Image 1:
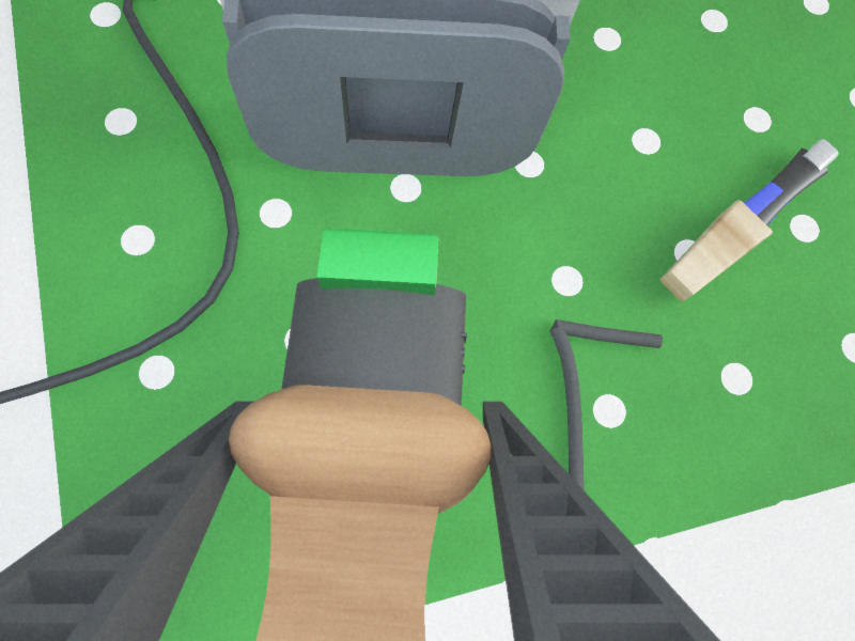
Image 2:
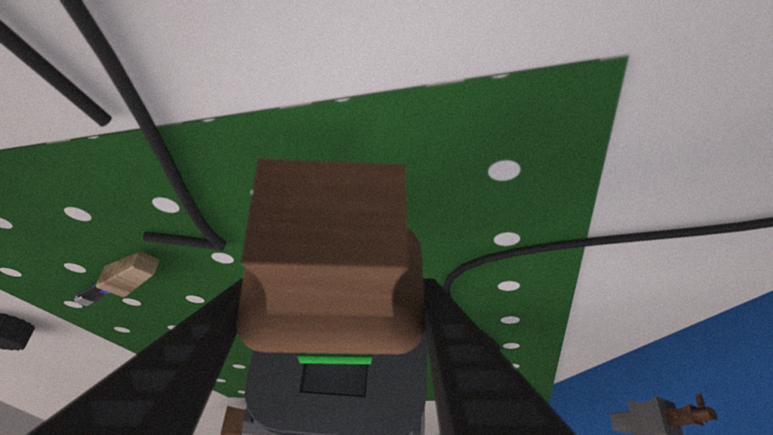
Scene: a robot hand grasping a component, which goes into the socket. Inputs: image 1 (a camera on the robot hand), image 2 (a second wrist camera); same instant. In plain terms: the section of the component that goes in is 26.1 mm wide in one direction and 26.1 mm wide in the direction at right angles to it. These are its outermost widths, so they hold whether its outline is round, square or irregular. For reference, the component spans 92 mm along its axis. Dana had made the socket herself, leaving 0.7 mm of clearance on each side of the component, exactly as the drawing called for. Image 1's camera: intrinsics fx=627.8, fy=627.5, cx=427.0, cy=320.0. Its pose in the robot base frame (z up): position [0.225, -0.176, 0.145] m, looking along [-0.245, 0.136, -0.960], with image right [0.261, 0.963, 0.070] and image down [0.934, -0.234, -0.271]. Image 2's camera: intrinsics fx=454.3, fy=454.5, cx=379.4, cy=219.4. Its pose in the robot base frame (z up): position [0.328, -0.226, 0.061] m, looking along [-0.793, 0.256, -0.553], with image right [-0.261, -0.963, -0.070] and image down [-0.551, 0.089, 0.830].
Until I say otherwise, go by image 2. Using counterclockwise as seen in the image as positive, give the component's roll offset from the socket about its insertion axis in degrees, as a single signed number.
4.0
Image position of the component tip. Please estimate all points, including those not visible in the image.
[337, 329]
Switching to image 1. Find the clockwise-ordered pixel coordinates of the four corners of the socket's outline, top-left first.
[344, 79], [459, 84], [447, 146], [350, 142]
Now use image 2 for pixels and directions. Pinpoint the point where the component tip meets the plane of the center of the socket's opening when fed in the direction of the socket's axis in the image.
[343, 359]
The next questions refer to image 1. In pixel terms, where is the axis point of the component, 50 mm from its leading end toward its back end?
[364, 462]
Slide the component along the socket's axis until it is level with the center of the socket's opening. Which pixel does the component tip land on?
[387, 117]
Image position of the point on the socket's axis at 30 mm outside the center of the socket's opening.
[399, 221]
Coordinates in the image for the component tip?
[384, 255]
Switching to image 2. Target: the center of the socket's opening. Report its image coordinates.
[336, 361]
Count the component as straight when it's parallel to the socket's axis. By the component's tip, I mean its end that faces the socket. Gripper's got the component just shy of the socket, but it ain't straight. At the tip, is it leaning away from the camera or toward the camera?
Away
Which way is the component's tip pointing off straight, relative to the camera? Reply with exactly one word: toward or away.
away
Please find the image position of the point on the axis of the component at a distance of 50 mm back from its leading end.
[333, 282]
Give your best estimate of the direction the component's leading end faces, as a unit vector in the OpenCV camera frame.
[-0.06, 0.48, 0.87]
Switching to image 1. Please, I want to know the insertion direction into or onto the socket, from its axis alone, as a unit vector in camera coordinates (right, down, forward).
[0.00, -0.96, 0.27]
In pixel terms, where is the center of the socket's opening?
[400, 115]
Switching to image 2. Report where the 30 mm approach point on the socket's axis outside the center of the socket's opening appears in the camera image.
[330, 339]
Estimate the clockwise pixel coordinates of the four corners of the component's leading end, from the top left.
[307, 298], [369, 299], [368, 363], [302, 362]
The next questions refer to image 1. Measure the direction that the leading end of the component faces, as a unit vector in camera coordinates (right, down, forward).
[0.06, -0.94, 0.35]
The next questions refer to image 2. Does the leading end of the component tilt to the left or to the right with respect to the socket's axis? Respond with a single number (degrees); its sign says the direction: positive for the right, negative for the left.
-2.1
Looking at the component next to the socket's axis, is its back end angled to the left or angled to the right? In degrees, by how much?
Right, 2.1 deg
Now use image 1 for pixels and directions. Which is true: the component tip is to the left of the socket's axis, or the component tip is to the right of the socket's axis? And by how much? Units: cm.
Left, 0.34 cm
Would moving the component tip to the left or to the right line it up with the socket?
Right
